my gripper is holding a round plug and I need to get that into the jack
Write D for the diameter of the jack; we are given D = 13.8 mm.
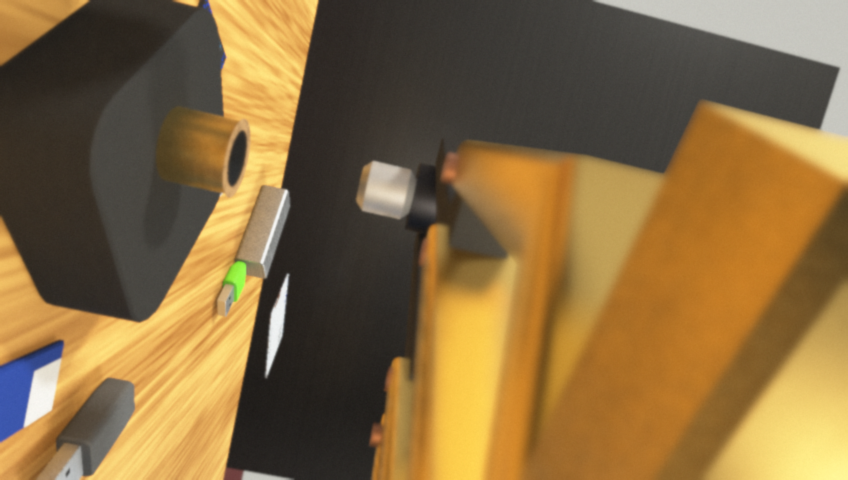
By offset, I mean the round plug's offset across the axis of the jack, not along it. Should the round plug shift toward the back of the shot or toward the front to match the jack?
Toward the front
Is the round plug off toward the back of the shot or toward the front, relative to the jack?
Toward the back
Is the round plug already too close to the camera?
No
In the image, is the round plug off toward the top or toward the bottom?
Top
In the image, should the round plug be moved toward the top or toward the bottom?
Bottom
